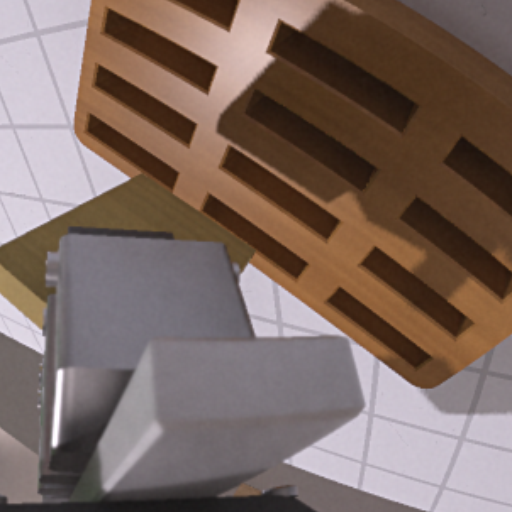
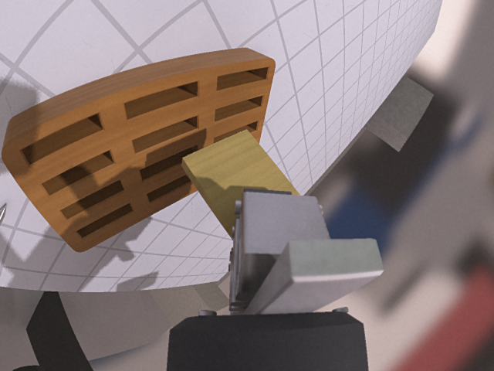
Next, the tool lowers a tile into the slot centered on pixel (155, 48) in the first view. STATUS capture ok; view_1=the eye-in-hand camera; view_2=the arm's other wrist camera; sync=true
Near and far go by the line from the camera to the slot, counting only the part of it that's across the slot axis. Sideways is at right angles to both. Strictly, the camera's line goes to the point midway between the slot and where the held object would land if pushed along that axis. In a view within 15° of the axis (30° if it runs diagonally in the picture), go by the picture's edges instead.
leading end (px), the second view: (215, 146)
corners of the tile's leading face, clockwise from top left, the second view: (182, 157), (246, 128), (242, 137), (181, 165)
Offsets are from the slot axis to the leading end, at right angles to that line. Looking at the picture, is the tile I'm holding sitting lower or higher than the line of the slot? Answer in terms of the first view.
lower
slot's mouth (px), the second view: (237, 134)
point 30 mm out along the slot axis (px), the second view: (269, 160)
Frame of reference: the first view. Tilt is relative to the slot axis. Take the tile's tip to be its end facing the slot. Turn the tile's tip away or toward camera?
toward
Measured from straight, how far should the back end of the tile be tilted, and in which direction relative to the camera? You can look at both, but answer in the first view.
14°, away from the camera
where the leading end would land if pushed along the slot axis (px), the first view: (237, 174)
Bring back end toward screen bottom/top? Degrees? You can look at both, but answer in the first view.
Toward screen bottom, 7°
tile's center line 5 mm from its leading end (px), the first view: (183, 227)
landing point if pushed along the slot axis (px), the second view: (189, 121)
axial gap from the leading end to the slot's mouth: 24.0 mm
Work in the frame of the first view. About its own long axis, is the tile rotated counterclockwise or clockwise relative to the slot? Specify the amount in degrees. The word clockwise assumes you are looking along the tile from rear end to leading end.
2° counterclockwise
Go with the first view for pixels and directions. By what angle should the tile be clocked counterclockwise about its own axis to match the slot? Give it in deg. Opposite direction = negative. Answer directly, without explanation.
-2
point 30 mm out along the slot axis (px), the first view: (82, 88)
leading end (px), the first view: (192, 220)
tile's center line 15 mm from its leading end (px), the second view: (234, 171)
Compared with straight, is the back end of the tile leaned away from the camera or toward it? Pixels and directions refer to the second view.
Away from the camera
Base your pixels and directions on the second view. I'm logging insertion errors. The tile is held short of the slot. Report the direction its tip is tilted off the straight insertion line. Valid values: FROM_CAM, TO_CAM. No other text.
TO_CAM
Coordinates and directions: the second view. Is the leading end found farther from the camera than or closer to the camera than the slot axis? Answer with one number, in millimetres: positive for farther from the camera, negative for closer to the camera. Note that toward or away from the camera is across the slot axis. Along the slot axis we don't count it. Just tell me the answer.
-40.1
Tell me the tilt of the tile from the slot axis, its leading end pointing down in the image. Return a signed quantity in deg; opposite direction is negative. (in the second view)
-10
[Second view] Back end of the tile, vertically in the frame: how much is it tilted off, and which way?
10°, down
